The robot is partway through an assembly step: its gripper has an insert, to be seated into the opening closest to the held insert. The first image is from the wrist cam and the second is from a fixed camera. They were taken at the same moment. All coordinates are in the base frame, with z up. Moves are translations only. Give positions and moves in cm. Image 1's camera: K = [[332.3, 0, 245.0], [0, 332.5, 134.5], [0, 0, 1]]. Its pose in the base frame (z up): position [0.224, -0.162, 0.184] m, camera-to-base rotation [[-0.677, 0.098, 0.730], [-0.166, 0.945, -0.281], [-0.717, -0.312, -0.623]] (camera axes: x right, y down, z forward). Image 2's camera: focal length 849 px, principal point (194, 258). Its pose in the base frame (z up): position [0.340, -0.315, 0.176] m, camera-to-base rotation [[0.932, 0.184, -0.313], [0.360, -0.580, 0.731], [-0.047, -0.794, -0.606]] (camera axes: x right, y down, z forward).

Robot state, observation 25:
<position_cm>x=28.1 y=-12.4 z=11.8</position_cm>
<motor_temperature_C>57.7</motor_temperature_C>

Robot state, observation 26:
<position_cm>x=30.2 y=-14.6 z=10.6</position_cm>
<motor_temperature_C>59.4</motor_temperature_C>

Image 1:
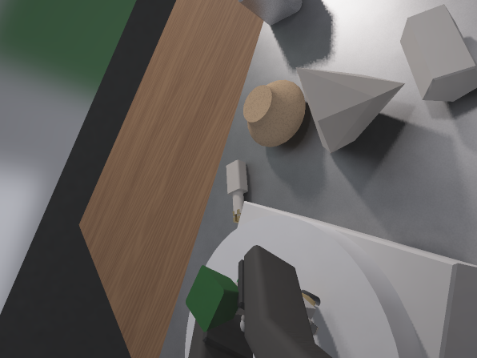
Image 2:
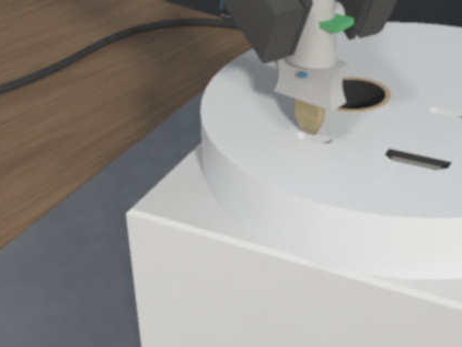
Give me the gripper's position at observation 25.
x=28.1 y=-12.4 z=11.8
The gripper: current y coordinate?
-14.6
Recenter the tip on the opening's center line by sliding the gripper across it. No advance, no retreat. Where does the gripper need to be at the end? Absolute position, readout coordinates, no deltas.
x=30.3 y=-14.6 z=10.6
